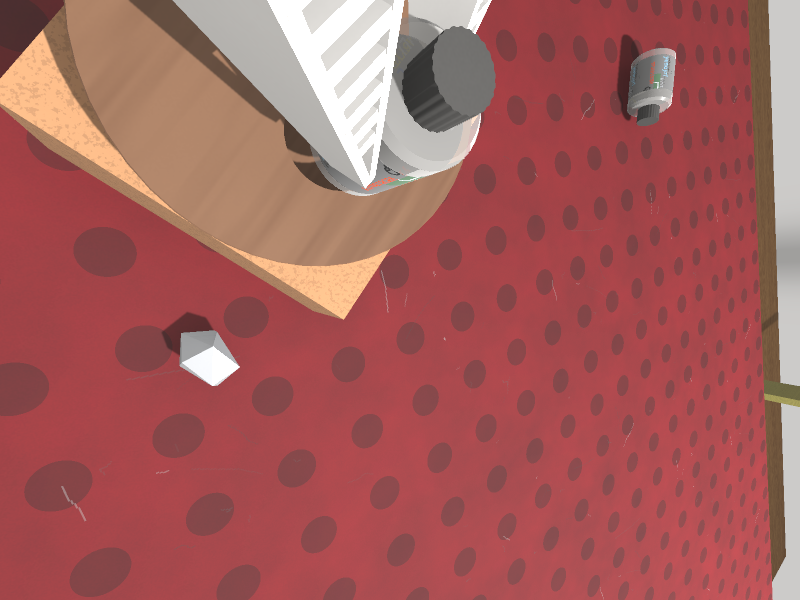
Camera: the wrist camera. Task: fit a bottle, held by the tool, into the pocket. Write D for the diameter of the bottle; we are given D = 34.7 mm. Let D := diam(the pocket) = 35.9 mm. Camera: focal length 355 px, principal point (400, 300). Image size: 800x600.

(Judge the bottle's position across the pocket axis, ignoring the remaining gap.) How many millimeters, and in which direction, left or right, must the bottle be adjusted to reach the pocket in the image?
6 mm, left
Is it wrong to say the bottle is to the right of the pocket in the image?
No
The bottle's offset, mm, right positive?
6 mm
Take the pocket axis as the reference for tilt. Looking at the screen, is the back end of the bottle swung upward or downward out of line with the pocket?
upward
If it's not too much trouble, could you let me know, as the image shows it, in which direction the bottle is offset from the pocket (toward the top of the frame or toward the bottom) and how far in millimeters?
Toward the bottom of the frame, 3 mm
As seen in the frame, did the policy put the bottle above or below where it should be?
Below
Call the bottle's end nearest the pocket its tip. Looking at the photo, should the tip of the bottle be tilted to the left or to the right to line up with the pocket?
To the right.
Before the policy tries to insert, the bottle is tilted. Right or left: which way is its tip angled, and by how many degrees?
Left, 4 degrees
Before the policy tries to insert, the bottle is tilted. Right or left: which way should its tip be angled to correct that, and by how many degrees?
Right, 4 degrees
